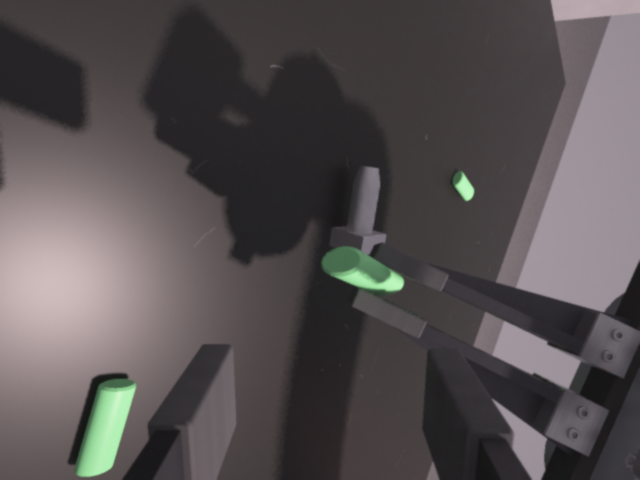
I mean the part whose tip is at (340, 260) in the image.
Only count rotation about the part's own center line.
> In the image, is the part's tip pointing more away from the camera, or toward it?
toward
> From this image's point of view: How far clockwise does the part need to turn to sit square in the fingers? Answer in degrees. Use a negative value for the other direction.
+27
